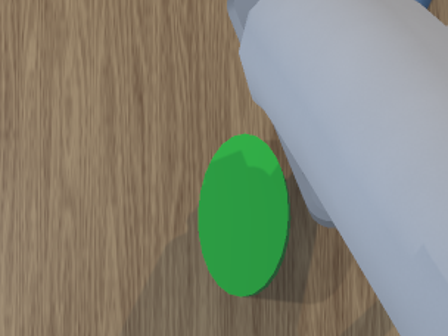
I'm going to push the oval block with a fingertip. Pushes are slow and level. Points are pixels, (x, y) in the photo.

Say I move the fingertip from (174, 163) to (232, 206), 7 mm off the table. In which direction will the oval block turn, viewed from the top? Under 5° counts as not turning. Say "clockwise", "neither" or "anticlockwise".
neither
